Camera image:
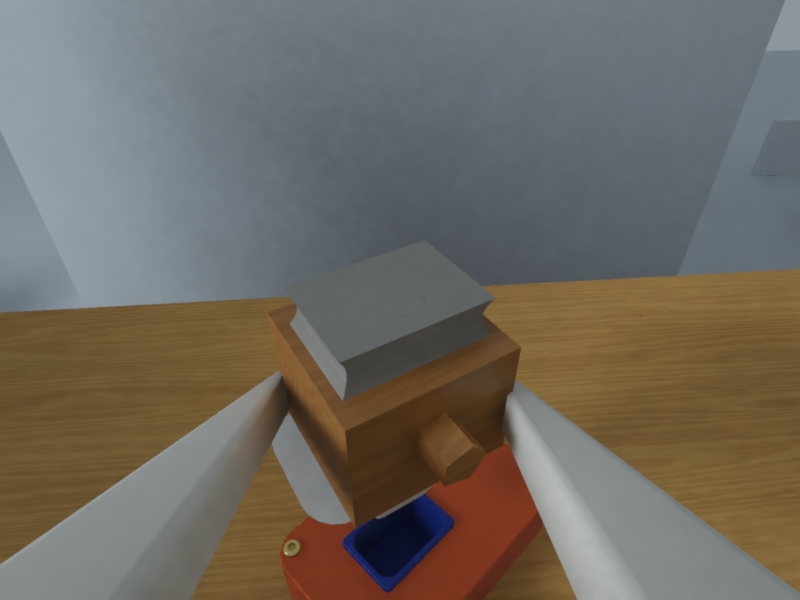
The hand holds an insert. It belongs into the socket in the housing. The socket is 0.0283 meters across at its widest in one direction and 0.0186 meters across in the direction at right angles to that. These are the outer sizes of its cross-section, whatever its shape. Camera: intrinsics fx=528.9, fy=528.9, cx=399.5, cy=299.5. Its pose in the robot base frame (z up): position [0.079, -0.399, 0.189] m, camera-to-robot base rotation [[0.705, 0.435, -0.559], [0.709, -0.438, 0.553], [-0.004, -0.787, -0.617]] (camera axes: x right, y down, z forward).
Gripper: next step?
Roll the insert 13° counterclockwise, as seen from its top. Shift the insert 2 mm right and 1 mm away from the camera. Then slide it straight in.
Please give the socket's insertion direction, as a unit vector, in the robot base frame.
[0.00, 0.00, -1.00]
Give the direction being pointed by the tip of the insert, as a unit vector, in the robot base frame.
[0.00, 0.00, -1.00]
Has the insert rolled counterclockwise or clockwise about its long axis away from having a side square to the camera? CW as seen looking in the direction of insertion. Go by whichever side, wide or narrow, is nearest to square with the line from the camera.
Counterclockwise
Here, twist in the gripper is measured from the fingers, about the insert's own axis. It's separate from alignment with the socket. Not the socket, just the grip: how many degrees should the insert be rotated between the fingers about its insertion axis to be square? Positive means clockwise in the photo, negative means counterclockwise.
31°
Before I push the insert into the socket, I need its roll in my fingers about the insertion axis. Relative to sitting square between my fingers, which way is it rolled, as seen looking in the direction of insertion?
Counterclockwise
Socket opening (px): (399, 530)
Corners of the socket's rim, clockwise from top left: (347, 541), (409, 485), (449, 520), (387, 583)
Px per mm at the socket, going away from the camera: 2.9
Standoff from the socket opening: 25 mm
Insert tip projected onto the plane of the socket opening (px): (393, 532)
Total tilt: 0°
